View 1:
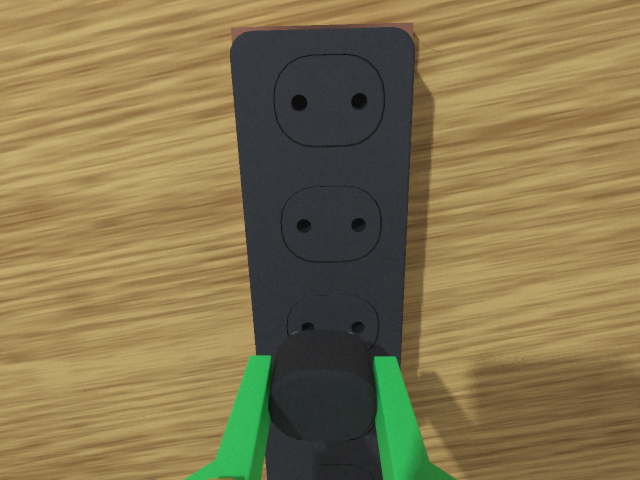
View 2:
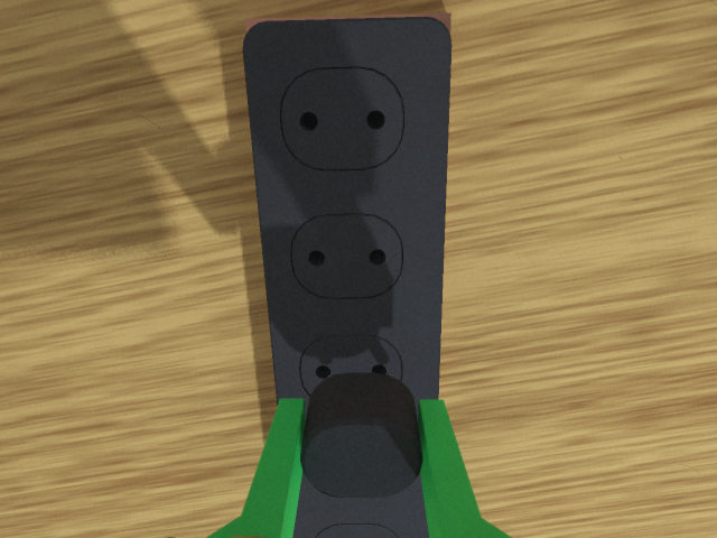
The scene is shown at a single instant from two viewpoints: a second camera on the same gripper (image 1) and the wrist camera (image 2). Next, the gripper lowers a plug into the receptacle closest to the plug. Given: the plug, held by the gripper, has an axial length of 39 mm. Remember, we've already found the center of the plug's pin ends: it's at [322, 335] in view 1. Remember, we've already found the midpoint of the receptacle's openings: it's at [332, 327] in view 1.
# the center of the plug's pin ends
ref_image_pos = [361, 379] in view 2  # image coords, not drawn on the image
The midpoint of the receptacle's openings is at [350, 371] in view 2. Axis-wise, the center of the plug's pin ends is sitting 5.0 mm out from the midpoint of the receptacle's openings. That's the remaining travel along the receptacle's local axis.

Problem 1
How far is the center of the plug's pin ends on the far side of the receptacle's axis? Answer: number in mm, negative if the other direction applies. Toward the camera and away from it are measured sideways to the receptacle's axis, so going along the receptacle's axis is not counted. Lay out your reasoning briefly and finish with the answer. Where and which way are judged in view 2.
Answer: View 2: tip at [361, 379], receptacle at [350, 371]
View 1: tip at [322, 335], receptacle at [332, 327]
Let g be the gap along the axis, d the offset away from view 2's camera, and s the offset to the right in view 2
s ≈ 3.8 mm
In view 2 it looks 2.3 mm out along the axis: 0.54 g + 0.84 d - 0.02 s = 2.3
In view 1 it looks 2.8 mm out along the axis: 0.53 g - 0.85 d - 0.05 s = 2.8
Solving: g = 5.0 mm, d = -0.4 mm
Final answer: -0.4

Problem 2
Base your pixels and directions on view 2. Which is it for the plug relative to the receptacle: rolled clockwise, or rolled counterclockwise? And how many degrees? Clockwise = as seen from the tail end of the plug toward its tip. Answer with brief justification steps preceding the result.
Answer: Across its tip, its midline runs from [326, 378] to [397, 379]
Matched to the receptacle, that would run from [327, 379] to [397, 378]
So it's rolled about 2° clockwise
Final answer: Clockwise, 2 degrees

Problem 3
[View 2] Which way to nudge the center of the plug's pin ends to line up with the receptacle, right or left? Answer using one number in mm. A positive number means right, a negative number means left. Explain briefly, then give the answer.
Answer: Tip at [361, 379], receptacle at [350, 371]
Gap along the axis ≈ 5.0 mm
Pushed straight in, it lands at [362, 370]
Its miss has a component of 11.1 px right
Scale that way ≈ 2.94 px/mm
Offset = 11.1 / 2.94 = 3.8 mm
Final answer: -3.8

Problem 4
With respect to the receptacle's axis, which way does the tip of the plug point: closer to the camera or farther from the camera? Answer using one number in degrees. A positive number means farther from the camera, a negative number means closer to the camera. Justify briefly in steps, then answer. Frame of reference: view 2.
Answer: If it were straight, the plug would be seen about 33° from end-on
It's seen about 33° from end-on
Its tail end leans 33 - 33 = 0°
Final answer: 0

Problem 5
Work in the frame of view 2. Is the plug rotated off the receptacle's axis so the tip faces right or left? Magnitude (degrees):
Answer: 0 degrees

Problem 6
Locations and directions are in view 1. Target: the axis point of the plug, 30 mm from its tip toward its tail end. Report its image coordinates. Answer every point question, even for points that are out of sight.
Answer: [322, 389]

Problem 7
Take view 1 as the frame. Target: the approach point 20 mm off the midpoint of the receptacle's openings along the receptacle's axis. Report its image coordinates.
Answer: [334, 359]

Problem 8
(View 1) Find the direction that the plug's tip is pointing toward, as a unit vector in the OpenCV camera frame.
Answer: [0.01, -0.36, 0.93]

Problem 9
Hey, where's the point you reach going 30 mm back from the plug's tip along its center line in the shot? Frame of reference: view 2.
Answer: [361, 439]

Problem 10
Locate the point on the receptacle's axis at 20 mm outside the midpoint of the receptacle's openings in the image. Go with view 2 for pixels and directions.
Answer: [349, 407]

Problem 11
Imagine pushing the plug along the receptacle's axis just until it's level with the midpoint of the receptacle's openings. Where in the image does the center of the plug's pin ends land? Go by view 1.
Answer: [322, 328]
